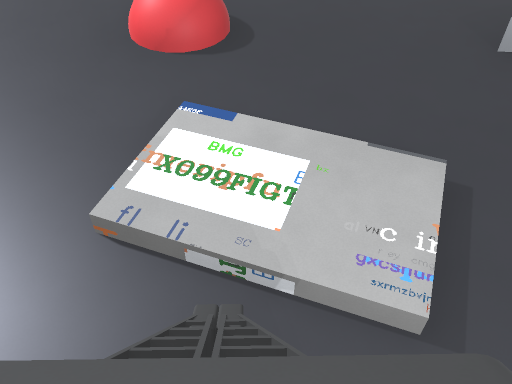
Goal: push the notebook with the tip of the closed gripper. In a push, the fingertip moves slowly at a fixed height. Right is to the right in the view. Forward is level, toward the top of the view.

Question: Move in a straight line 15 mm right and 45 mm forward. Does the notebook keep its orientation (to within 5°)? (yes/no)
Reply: yes

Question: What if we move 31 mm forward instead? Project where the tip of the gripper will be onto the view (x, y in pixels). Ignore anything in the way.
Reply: (223, 251)

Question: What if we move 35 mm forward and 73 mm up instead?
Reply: (214, 94)
